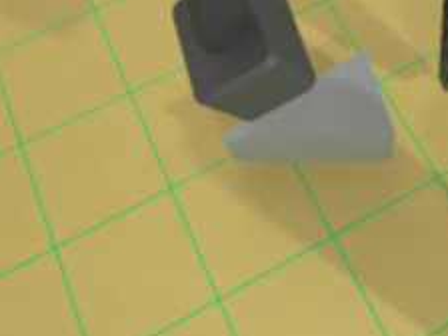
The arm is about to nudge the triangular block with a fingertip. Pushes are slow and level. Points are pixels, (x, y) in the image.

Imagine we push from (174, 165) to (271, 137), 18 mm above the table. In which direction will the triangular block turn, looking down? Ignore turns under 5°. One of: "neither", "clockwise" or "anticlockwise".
neither
